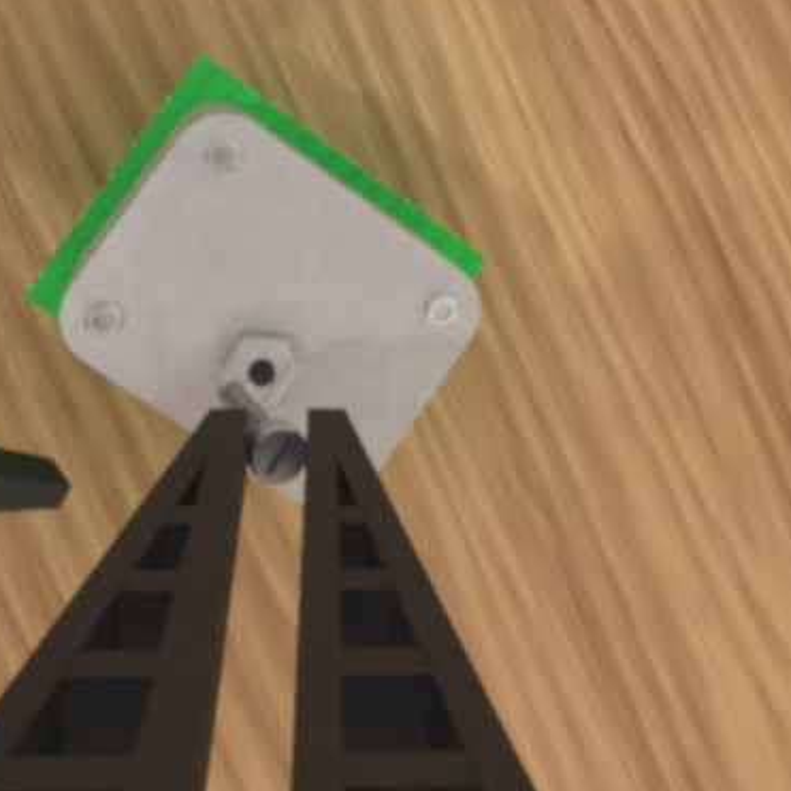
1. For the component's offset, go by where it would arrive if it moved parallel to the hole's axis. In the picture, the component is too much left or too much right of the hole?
Too much left
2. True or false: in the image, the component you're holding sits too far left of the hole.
True
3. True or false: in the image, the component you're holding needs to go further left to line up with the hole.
False
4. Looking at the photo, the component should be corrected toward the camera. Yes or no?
No
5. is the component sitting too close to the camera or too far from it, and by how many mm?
too close to the camera, 2 mm
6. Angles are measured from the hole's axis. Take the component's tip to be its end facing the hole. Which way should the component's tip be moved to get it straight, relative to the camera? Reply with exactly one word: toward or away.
away
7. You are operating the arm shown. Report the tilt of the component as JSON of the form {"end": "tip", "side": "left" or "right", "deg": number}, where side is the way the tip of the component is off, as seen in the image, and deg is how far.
{"end": "tip", "side": "left", "deg": 9}
